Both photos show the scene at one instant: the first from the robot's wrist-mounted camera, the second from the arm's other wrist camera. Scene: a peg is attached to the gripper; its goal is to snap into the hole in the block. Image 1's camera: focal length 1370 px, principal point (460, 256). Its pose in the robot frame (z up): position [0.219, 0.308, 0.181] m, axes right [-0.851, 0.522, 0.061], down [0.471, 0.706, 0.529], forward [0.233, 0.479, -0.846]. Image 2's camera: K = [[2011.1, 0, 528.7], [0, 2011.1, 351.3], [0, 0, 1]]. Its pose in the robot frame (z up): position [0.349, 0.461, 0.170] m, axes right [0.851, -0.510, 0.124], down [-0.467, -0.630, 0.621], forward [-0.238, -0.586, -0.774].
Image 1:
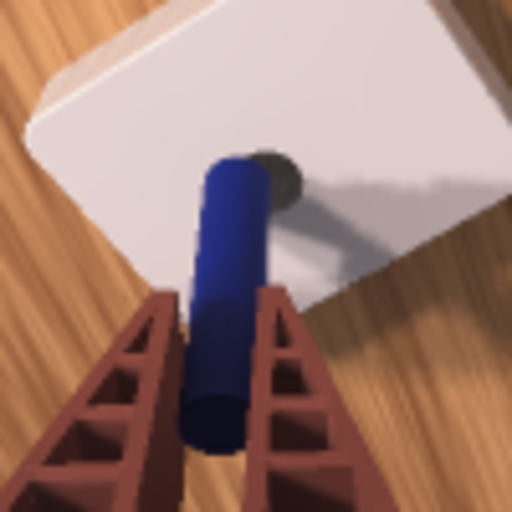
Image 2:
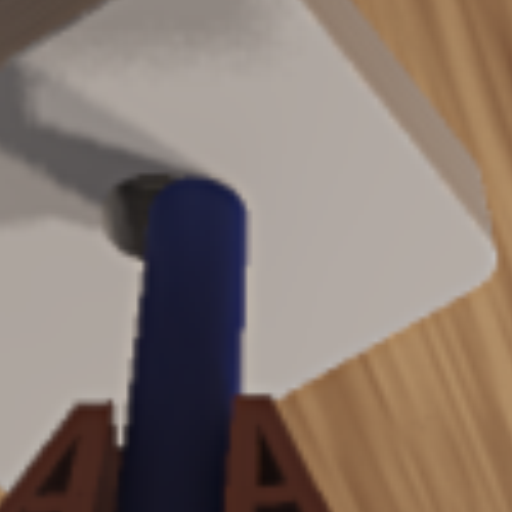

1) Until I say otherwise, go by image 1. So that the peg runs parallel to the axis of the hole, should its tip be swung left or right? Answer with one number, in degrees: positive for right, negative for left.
2
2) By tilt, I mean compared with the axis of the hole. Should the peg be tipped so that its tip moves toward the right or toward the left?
Its tip should move toward the right.
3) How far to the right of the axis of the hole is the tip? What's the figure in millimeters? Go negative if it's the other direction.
-4.0
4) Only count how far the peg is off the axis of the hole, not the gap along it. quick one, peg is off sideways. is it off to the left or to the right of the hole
to the left
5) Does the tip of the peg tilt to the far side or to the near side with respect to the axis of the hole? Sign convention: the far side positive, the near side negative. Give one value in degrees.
-3
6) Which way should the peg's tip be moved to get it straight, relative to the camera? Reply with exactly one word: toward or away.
away
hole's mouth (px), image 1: (267, 182)
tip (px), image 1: (237, 185)
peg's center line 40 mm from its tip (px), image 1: (223, 373)
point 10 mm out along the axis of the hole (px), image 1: (263, 219)
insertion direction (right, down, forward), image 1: [-0.06, -0.53, 0.85]
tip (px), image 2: (198, 219)
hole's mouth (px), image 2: (154, 218)
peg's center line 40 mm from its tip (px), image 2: (177, 493)
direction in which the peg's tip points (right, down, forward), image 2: [-0.09, -0.58, 0.81]
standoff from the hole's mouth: 0.5 mm
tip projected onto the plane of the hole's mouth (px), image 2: (198, 216)
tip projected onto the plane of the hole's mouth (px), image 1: (237, 183)
